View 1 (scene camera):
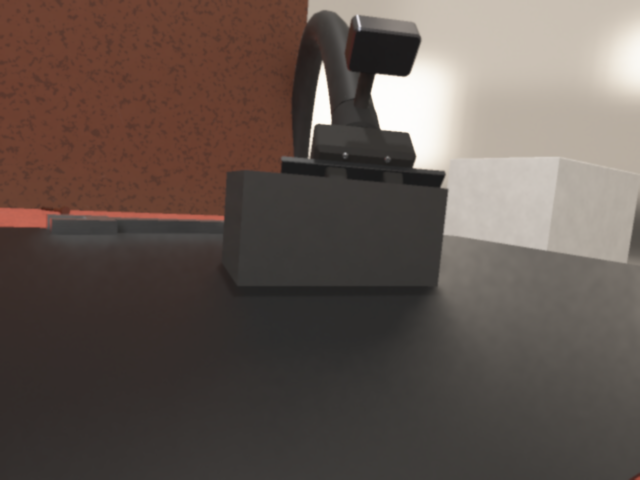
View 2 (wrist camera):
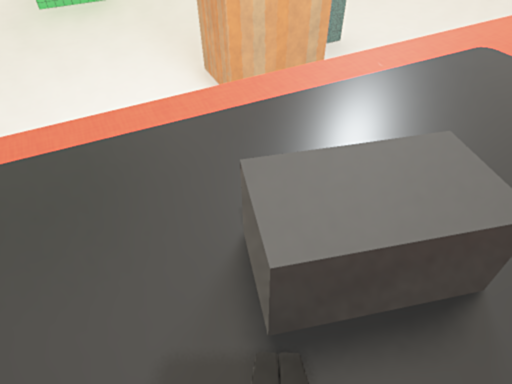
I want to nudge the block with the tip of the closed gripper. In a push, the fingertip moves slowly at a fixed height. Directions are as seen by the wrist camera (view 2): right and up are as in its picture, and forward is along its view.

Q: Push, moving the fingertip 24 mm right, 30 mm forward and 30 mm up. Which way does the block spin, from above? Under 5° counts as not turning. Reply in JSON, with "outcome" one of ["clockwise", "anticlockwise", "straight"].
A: {"outcome": "clockwise"}

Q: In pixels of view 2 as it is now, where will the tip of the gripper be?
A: [324, 272]

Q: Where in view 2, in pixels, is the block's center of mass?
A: [364, 226]
